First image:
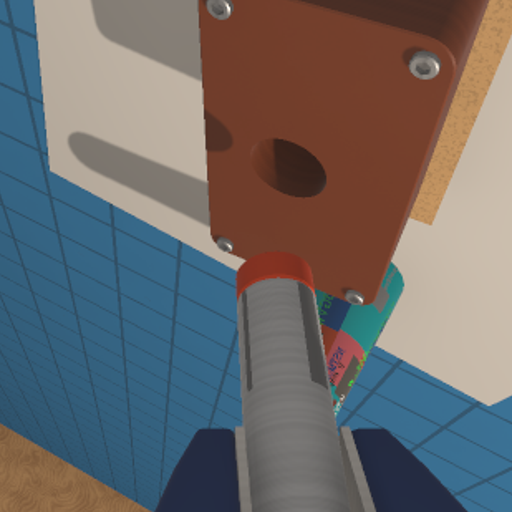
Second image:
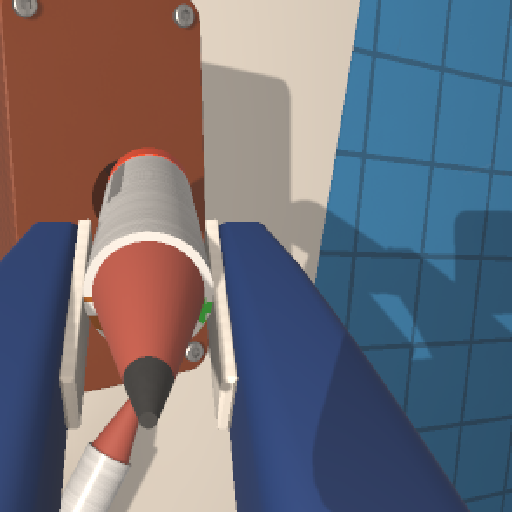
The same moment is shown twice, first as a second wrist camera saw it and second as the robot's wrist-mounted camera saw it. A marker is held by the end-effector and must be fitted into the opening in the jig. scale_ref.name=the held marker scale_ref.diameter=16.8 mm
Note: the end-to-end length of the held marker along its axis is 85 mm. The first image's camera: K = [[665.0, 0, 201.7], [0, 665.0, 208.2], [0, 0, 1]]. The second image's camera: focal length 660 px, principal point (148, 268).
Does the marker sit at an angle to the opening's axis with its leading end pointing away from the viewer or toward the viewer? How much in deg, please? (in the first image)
Away, 19.1°
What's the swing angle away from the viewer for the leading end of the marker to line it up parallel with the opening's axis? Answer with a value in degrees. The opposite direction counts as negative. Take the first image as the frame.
-19.1
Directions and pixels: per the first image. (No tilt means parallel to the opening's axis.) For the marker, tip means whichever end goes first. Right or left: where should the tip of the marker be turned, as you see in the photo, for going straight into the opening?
right
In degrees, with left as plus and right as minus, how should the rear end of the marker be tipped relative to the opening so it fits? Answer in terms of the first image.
+23.5°
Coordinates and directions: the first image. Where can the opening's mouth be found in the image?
(287, 169)
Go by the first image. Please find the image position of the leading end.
(273, 274)
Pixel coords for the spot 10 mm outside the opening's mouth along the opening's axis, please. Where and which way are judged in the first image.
(270, 198)
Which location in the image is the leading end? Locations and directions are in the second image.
(148, 186)
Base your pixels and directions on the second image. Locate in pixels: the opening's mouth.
(129, 198)
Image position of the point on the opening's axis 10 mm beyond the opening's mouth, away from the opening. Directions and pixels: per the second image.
(147, 199)
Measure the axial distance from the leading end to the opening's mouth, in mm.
27 mm
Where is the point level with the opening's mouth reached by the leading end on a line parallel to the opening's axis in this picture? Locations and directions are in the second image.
(98, 185)
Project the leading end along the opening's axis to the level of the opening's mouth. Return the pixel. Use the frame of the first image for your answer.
(317, 189)
